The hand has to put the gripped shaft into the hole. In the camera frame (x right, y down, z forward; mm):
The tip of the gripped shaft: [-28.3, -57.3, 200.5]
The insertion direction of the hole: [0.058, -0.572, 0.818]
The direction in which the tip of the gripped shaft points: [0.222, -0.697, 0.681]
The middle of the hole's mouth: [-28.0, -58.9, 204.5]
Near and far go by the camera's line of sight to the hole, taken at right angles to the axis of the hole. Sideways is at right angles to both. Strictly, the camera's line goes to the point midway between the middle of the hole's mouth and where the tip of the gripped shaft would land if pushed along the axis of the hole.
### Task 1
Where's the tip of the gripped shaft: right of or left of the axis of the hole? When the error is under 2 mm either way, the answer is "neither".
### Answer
neither
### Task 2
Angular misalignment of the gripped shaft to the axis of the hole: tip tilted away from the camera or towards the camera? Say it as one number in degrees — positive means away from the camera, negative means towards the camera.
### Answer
-14
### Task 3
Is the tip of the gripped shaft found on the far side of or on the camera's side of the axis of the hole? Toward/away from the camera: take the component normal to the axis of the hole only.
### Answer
Camera's side
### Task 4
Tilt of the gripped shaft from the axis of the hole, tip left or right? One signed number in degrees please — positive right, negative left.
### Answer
3
